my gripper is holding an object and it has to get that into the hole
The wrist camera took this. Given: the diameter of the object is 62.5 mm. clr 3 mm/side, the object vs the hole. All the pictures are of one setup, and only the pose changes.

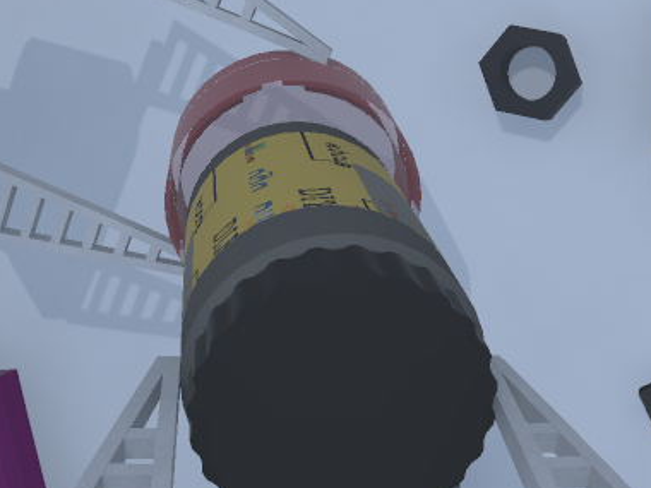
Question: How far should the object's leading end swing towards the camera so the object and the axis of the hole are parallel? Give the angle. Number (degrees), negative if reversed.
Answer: 3
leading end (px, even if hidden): (294, 224)

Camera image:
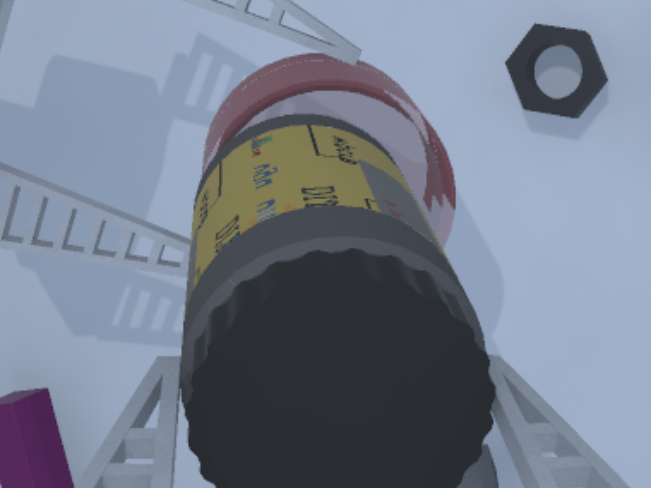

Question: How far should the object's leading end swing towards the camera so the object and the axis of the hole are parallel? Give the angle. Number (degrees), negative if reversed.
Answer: 0
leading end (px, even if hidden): (301, 216)

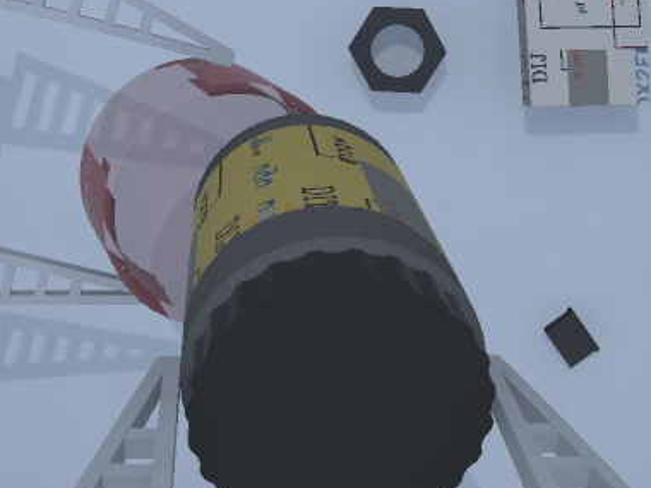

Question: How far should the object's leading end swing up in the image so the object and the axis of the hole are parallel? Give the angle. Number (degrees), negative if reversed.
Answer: 0
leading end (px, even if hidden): (301, 216)

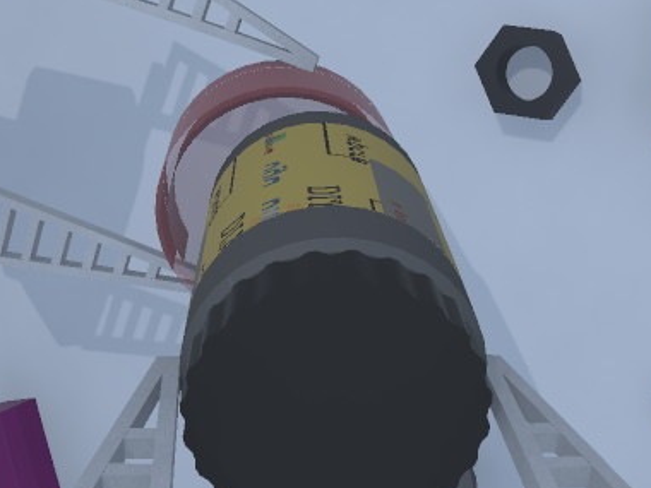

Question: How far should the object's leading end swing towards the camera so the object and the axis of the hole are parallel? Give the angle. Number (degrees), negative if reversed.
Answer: -1
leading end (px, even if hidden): (318, 213)

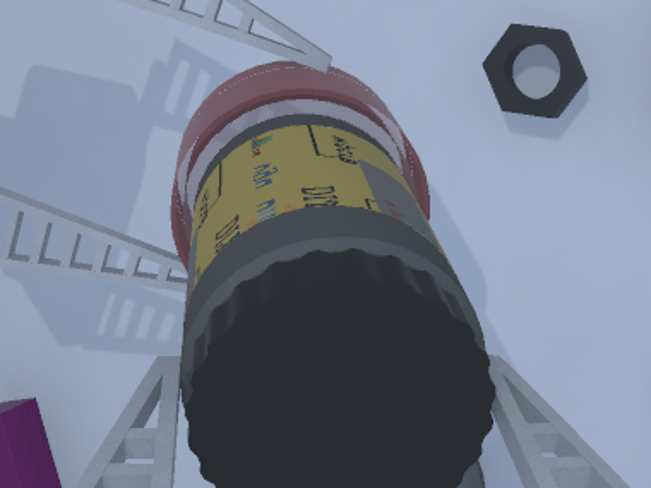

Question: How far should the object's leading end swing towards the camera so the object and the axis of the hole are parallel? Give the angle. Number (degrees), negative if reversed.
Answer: 0
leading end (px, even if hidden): (301, 216)

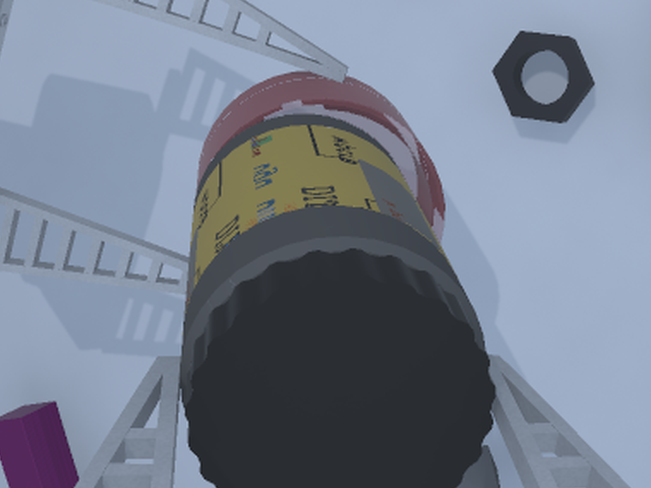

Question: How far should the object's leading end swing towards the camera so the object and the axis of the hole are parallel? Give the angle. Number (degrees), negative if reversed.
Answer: 0
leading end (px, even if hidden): (301, 216)

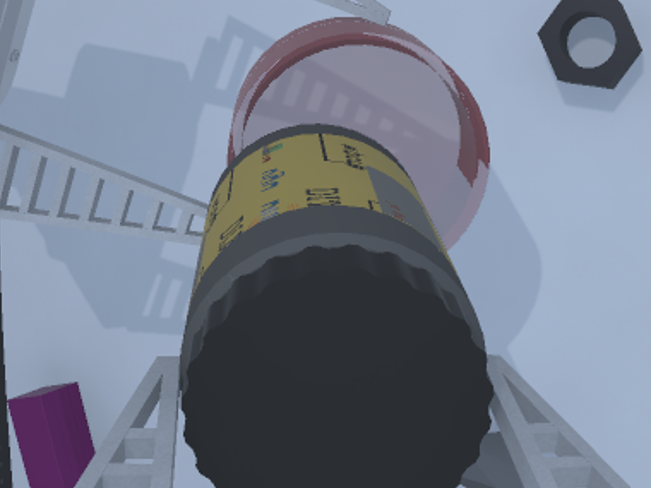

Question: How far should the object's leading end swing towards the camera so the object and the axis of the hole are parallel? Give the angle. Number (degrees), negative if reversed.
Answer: 0
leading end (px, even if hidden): (314, 226)

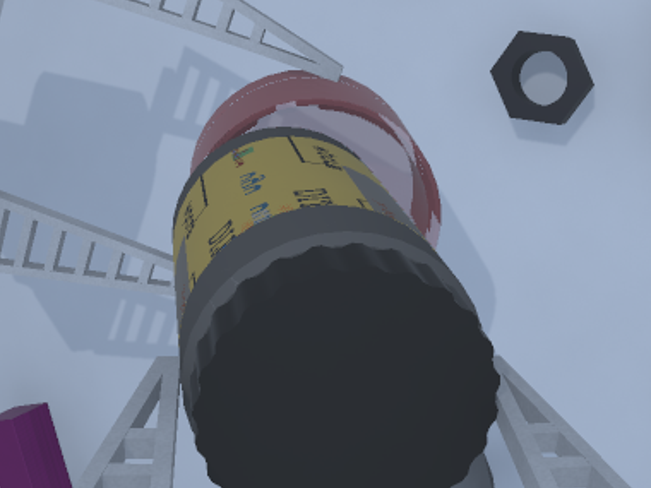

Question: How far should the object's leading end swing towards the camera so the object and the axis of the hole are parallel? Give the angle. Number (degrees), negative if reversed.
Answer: 2
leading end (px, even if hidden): (280, 230)
